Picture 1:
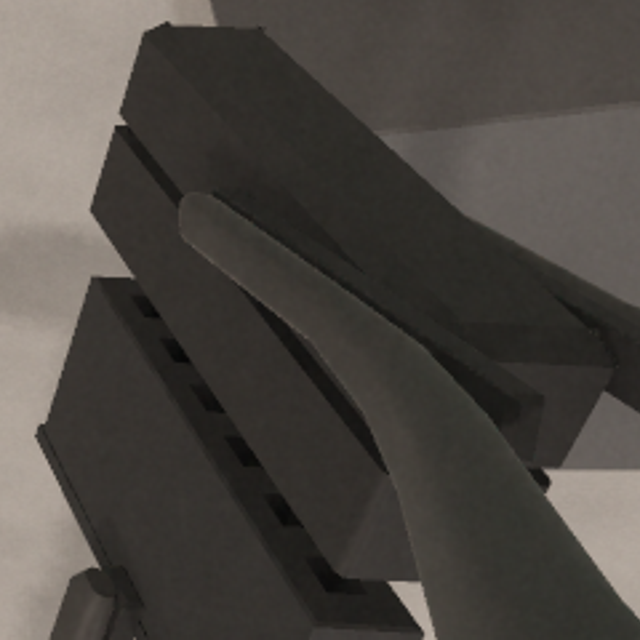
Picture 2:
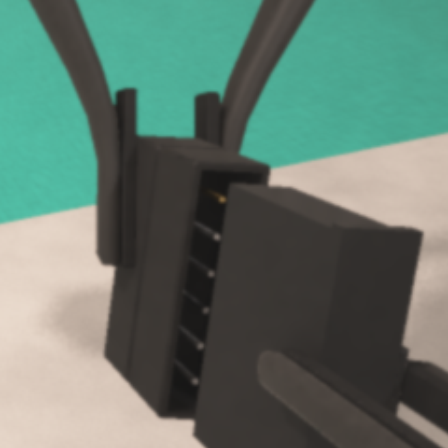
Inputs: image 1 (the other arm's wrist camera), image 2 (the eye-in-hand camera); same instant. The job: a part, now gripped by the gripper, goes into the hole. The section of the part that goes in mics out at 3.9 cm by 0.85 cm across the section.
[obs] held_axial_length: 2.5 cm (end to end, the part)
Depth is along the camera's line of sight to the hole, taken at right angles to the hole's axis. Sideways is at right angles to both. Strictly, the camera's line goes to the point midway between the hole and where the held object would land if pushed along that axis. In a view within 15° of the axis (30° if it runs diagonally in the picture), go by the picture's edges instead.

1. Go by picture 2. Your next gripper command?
It's lined up and straight, so slide it straight in.
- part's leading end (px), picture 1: (233, 424)
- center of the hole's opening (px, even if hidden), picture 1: (256, 366)
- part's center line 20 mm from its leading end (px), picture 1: (174, 571)
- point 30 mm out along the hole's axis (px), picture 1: (167, 589)
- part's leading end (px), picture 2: (239, 313)
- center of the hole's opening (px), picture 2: (213, 295)
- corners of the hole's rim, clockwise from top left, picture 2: (201, 169), (263, 172), (225, 416), (166, 412)
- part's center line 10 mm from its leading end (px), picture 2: (279, 341)
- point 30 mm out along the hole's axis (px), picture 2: (341, 385)
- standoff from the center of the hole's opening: 7.2 mm
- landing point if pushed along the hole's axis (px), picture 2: (213, 295)
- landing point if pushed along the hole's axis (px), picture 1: (256, 366)
